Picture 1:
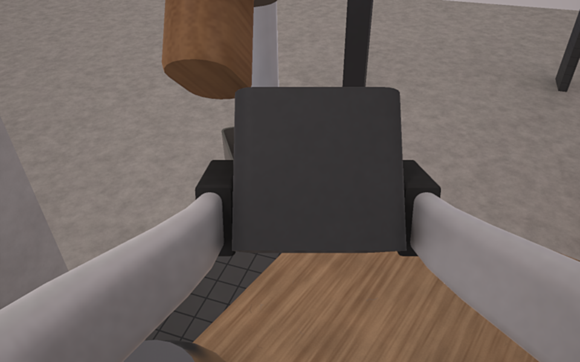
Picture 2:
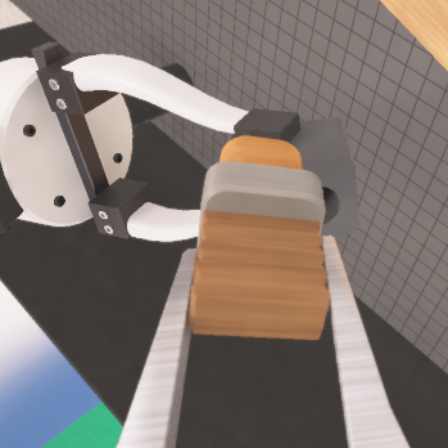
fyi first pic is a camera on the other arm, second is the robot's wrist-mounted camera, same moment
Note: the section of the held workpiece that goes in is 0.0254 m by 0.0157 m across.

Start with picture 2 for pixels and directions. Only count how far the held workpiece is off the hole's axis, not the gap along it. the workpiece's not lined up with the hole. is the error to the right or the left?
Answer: to the left
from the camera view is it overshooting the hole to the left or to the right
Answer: to the left
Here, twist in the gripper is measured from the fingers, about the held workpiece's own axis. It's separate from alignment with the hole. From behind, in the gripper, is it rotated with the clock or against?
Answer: with
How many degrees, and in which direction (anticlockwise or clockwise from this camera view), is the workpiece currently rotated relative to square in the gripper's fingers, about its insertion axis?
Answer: 13°, clockwise
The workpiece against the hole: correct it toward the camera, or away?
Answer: away
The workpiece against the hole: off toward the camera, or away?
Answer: toward the camera
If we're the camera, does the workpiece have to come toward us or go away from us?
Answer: away from us
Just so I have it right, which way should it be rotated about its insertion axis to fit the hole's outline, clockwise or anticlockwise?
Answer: Anticlockwise
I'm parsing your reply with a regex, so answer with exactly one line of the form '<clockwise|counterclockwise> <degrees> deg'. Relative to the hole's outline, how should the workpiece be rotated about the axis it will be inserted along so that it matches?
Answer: counterclockwise 16 deg
